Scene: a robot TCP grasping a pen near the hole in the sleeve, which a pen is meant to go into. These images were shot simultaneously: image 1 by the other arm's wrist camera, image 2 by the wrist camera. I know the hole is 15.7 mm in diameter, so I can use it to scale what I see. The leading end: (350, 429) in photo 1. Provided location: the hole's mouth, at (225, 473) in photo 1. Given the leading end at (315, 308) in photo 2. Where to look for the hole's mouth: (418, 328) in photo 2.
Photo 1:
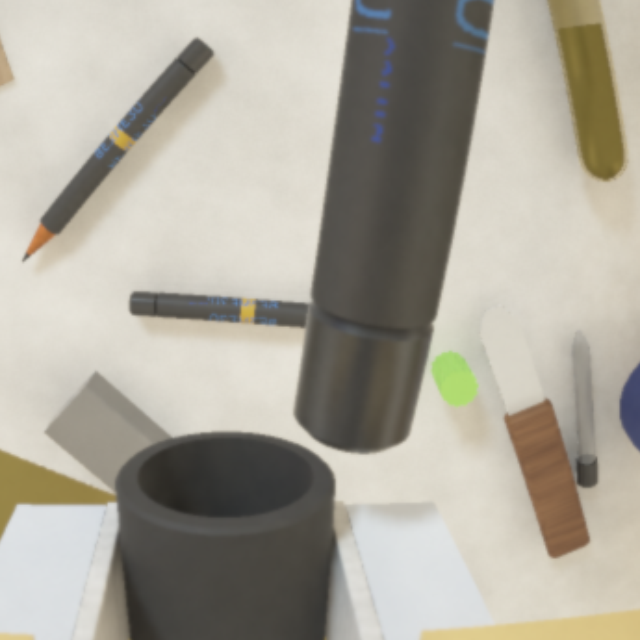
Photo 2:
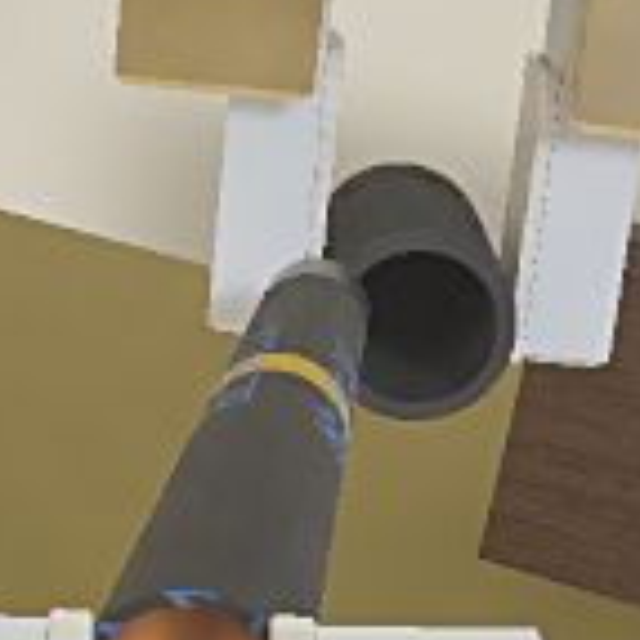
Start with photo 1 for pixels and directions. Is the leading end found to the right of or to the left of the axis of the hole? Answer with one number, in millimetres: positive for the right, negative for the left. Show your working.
Leading end at (350, 429), hole at (225, 473)
Gap along the axis ≈ 5.3 mm
Pushed straight in, it lands at (346, 485)
Its miss has a component of 121.7 px to the right
Scale that way ≈ 11.47 px/mm
Offset = 121.7 / 11.47 = 10.6 mm
Answer: +10.6
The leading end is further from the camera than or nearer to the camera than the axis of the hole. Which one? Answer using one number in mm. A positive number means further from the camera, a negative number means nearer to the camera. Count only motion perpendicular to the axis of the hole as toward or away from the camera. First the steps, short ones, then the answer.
Photo 1: leading end at (350, 429), hole at (225, 473)
Photo 2: leading end at (315, 308), hole at (418, 328)
Let g be the gap along the axis, d the offset away from photo 1's camera, and s the offset to the right in photo 1
s ≈ 10.6 mm
In photo 1 it looks 3.6 mm out along the axis: 0.89 g + 0.45 d - 0.04 s = 3.6
In photo 2 it looks -4.1 mm out along the axis: 0.32 g + 0.85 d - 0.42 s = -4.1
Solving: g = 5.3 mm, d = -1.6 mm
Answer: -1.6
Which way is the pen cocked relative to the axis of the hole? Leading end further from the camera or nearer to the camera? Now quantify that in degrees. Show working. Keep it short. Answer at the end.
If it were straight, the pen would be seen about 67° from end-on
It's seen about 62° from end-on
Its back end leans 67 - 62 = 5° nearer to the camera, so its leading end points further from the camera
Answer: further, 5°
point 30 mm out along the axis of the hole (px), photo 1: (225, 121)
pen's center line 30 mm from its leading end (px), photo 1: (414, 57)
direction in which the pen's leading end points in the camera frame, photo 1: [-0.11, 0.88, 0.46]
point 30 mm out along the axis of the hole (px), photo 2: (446, 442)
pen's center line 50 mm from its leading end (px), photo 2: (270, 445)
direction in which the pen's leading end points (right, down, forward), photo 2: [0.08, -0.20, 0.98]
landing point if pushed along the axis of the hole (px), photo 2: (314, 292)
